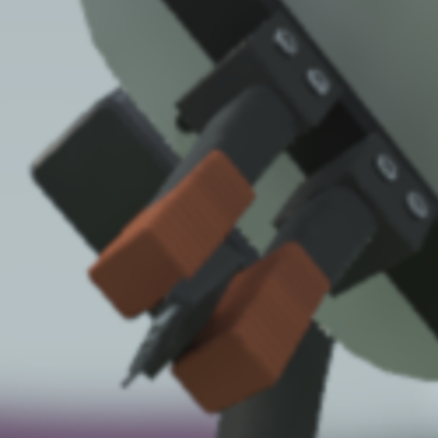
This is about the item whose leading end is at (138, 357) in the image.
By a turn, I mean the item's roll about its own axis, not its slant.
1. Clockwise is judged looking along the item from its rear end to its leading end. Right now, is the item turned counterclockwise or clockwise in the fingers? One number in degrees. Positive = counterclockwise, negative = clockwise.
-23
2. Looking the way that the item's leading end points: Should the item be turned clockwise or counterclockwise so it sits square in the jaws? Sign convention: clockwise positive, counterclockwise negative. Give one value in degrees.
-23
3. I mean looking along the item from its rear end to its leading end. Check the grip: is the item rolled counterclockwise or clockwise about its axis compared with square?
clockwise
